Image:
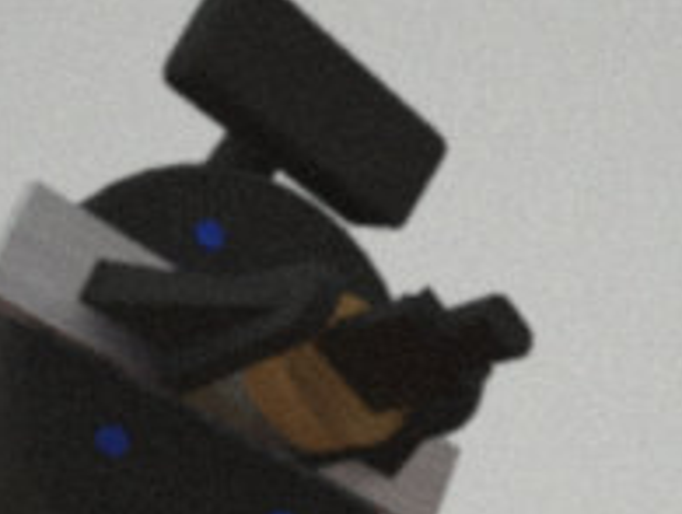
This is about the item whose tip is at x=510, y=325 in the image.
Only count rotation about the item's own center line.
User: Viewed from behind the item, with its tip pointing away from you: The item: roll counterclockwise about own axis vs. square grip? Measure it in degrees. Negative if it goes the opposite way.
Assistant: 19
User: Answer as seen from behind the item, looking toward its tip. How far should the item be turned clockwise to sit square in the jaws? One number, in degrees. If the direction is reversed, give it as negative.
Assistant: 19
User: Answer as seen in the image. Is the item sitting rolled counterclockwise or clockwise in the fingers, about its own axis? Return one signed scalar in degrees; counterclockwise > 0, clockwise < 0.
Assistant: -19
